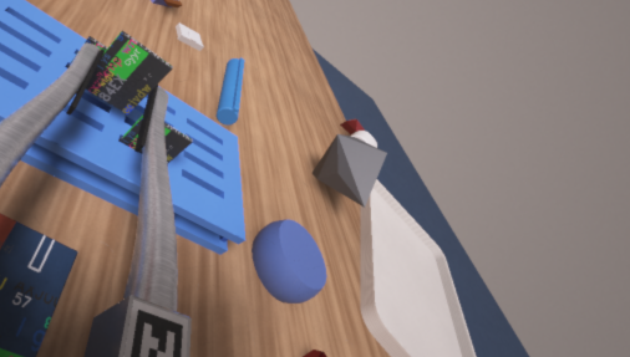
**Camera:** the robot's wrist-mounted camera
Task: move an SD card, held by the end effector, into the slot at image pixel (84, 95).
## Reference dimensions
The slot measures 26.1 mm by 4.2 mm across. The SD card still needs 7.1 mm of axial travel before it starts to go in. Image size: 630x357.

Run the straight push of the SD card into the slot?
No. Move the SD card 8 mm left and 2 mm farther from the camera. Then slide it straight in.
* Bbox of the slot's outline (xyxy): [55, 76, 111, 113]
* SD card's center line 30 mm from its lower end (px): (145, 53)
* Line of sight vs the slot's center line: 48.3 degrees
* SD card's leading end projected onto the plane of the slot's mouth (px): (96, 108)
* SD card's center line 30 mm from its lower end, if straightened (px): (143, 52)
